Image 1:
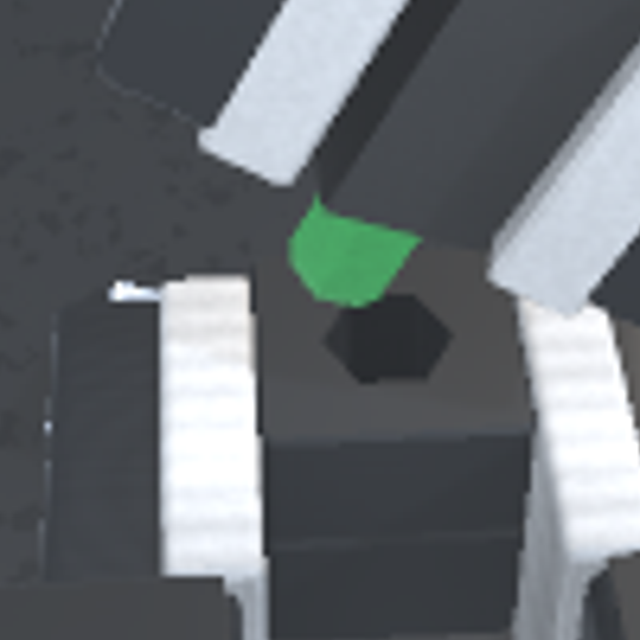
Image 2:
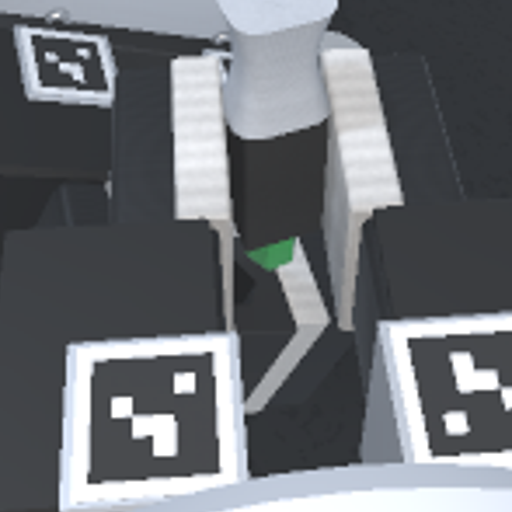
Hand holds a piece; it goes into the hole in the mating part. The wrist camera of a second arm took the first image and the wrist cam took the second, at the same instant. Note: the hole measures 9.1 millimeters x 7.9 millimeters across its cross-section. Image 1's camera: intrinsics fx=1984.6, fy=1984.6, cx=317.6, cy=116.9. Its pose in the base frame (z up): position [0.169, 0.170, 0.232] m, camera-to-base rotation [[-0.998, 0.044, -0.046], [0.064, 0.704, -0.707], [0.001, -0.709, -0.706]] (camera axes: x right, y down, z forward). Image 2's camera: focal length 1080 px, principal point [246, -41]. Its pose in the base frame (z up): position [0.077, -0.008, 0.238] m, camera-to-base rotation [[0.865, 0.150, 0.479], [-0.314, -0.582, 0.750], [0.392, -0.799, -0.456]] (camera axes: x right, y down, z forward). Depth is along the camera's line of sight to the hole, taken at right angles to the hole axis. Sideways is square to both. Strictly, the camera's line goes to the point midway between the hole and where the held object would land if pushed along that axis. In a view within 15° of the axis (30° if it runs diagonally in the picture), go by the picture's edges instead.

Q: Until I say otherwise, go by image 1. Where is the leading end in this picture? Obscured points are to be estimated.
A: [331, 272]

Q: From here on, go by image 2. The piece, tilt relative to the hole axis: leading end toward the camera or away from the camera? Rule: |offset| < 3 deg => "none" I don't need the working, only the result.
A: away

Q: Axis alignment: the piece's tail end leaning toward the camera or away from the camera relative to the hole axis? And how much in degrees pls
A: toward, 17.2 deg

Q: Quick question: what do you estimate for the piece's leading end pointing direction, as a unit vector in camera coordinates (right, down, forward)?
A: [0.00, 0.77, 0.64]

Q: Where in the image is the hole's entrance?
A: [230, 282]

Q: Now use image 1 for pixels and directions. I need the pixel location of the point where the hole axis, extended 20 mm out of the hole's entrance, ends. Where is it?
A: [395, 119]

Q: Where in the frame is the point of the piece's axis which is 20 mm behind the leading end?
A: [473, 60]

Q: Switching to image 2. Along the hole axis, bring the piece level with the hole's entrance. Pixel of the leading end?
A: [252, 281]

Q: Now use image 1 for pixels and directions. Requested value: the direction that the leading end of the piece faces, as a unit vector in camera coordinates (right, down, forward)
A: [-0.42, 0.68, 0.59]

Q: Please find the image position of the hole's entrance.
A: [387, 337]

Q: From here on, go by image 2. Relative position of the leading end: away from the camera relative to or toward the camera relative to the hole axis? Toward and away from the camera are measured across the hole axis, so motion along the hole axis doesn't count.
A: away

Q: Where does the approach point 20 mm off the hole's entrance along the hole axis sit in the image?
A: [287, 194]

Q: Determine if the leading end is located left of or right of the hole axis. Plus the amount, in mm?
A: right, 2.7 mm

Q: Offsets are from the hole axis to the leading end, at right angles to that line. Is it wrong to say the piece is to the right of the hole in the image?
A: No

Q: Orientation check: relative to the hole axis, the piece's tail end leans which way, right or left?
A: left

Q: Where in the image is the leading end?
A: [271, 253]

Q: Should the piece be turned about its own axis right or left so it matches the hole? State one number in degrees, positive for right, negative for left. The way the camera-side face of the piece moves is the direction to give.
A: -2.7

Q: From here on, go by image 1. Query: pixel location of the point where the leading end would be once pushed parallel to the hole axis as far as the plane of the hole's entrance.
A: [331, 342]
